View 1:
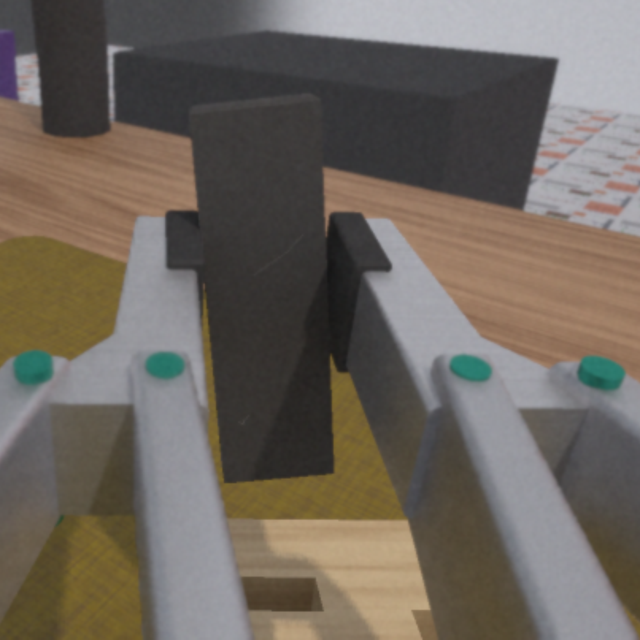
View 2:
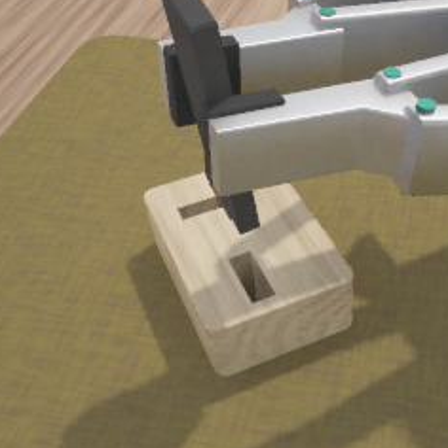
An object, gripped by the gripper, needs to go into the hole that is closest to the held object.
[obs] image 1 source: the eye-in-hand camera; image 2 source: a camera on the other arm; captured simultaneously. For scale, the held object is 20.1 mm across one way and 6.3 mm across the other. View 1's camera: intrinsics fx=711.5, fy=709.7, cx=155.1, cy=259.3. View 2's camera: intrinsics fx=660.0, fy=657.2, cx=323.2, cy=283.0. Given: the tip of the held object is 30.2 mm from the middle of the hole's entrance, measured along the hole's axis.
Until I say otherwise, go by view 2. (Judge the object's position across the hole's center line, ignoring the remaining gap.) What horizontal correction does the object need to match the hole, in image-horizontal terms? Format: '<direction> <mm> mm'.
right 1.3 mm

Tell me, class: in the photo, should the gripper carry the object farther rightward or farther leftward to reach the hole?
It should carry it farther rightward.

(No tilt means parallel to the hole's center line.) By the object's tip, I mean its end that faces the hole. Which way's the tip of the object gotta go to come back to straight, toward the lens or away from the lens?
Toward

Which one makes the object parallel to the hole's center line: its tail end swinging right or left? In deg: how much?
right, 4 degrees

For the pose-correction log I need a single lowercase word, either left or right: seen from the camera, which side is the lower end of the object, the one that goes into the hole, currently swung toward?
right

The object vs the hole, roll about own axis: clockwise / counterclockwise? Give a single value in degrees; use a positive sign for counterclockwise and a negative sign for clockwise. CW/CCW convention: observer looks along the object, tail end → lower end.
0
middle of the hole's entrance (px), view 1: (265,593)
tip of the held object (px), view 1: (276,470)
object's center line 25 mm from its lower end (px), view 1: (268,350)
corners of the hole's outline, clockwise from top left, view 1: (209,576), (315,577), (324,611), (212,610)
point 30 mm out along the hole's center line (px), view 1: (276,476)
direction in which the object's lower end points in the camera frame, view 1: [0.11, 0.94, 0.31]
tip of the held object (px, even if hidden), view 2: (237,208)
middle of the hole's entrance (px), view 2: (251,276)
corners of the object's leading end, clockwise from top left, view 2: (217,190), (233,184), (257,227), (241,234)
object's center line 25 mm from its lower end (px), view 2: (222,148)
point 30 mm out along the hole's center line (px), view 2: (241,208)
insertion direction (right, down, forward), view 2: [0.01, 0.66, 0.75]
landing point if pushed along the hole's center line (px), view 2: (247,277)
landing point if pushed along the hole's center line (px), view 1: (265,588)

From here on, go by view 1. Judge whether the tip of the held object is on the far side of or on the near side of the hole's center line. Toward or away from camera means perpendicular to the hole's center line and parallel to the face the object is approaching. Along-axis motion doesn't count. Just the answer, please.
far side
